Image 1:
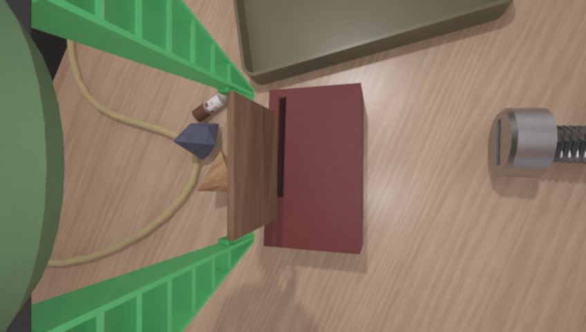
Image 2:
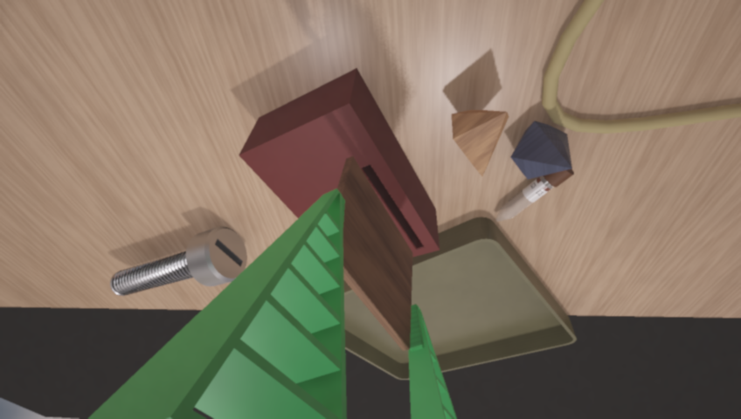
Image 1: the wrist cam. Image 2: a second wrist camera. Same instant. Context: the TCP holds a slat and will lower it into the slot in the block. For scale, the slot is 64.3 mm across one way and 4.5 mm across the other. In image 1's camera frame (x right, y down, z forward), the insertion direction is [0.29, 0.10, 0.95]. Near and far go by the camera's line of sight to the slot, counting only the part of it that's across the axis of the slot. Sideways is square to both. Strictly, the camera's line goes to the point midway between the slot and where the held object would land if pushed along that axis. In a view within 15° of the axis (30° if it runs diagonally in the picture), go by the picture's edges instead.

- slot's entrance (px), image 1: x=280, y=146
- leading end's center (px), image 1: x=274, y=166
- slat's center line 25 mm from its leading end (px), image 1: x=257, y=166
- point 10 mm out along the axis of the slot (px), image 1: x=275, y=144
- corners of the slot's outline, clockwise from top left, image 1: x=279, y=98, x=285, y=97, x=282, y=197, x=275, y=197
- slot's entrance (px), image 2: x=395, y=211
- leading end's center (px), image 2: x=382, y=209
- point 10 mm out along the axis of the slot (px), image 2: x=395, y=226
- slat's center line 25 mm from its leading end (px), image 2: x=377, y=248
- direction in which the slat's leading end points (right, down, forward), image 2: [0.11, -0.64, 0.76]
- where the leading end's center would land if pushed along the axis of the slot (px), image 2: x=383, y=194
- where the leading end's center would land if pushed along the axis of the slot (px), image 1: x=280, y=167
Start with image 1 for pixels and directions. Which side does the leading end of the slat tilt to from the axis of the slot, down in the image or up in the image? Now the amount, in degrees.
5° up
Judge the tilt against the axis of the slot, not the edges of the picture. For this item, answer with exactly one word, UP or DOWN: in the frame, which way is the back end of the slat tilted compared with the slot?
DOWN
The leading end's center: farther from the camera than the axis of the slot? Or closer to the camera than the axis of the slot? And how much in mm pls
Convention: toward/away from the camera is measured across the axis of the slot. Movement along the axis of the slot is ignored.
4.9 mm closer
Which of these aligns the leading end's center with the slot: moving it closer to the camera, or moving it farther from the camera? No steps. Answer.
farther
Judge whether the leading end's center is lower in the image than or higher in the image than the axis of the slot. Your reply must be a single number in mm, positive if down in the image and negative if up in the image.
12.6
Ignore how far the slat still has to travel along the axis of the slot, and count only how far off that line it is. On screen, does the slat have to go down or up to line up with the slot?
Up
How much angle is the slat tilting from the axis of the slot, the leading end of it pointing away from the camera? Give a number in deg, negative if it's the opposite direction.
2
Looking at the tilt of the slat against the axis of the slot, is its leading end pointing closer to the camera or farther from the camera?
farther
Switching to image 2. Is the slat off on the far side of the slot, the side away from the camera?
No
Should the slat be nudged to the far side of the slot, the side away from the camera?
Yes
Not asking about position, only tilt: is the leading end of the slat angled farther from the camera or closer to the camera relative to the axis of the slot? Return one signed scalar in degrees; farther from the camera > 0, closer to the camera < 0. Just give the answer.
5
